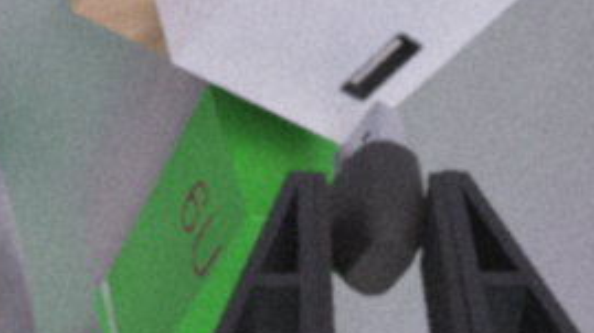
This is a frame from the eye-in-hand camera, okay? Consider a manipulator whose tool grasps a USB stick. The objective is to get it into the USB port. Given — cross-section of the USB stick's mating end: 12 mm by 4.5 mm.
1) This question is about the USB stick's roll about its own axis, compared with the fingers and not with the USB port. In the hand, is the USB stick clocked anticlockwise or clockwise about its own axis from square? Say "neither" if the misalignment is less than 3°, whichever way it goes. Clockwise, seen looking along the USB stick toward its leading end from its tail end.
Clockwise

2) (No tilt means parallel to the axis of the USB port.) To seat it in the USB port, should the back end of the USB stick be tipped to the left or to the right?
right

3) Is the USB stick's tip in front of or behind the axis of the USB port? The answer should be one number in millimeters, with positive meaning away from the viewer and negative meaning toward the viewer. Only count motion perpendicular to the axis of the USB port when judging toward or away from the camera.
3.9

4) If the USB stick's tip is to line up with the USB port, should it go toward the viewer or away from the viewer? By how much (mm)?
3.9 mm toward

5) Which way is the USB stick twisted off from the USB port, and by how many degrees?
Counterclockwise, 10°

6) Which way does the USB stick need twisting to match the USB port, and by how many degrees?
Clockwise, 10°

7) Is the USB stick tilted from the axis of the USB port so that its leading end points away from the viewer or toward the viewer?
Away

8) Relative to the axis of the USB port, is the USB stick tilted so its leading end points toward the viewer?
No

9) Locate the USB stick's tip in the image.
[366, 134]

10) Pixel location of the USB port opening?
[381, 68]

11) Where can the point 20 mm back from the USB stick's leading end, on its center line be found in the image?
[374, 217]

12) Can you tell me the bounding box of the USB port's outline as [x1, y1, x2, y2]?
[339, 32, 422, 101]

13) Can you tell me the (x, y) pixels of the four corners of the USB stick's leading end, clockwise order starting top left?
[376, 98], [401, 112], [356, 168], [331, 156]

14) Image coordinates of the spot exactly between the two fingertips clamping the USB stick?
[374, 219]

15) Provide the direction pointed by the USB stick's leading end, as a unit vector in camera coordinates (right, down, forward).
[-0.01, -0.65, 0.76]

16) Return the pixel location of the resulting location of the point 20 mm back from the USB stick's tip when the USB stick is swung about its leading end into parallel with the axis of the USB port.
[407, 237]
